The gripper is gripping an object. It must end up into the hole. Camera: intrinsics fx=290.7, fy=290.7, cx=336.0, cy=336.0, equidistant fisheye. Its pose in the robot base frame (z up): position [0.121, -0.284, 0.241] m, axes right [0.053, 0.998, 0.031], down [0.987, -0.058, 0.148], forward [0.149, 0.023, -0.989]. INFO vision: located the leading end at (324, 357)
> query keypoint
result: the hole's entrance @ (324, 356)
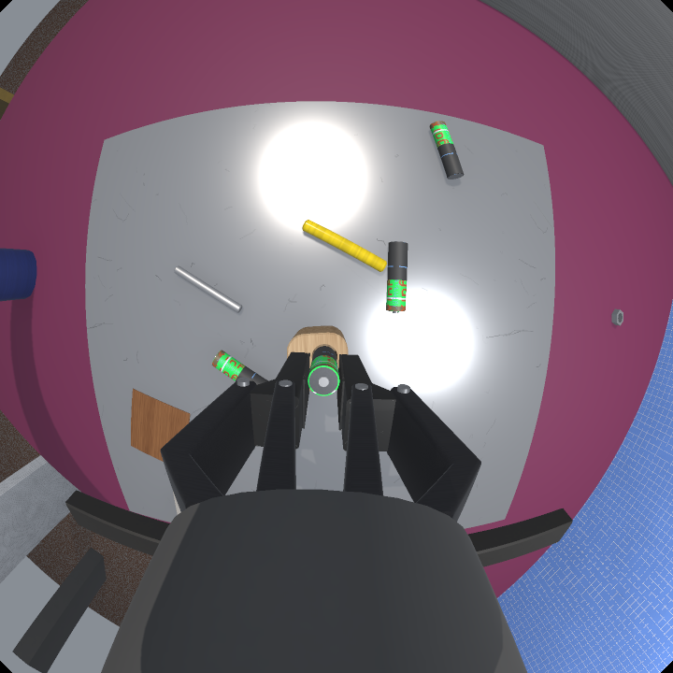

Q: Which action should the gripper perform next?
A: It's lined up and straight, so slide it straight in.
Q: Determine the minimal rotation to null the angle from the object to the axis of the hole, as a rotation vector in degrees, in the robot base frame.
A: [0, 0, 0]
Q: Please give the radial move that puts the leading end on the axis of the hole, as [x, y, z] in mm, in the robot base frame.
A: [-0.1, 0.0, 0.0]
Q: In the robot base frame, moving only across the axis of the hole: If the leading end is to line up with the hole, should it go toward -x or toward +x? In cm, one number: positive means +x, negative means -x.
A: 0.0
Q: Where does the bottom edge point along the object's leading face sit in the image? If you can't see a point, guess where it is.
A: (324, 368)
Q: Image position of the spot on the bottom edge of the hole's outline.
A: (324, 369)
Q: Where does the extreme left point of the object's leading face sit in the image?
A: (313, 357)
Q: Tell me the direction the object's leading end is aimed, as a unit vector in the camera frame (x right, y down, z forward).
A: [-0.03, -0.14, 0.99]
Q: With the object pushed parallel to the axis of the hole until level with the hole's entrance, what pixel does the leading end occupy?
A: (324, 356)
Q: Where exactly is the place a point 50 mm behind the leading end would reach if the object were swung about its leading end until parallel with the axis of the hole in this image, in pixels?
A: (323, 381)
